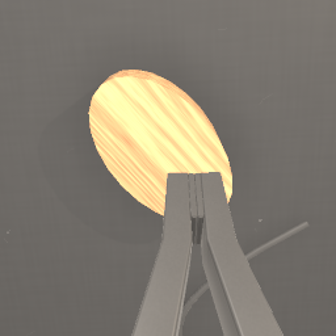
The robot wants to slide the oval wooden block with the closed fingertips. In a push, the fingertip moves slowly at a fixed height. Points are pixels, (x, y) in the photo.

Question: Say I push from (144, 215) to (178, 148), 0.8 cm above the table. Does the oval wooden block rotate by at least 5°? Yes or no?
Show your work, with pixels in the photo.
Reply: In the photo, it goes mostly up.
The center of mass is at (162, 145).
The push's line passes right of the center of mass.
Pushing up, right of the center of mass, turns it counterclockwise.
Answer: Yes
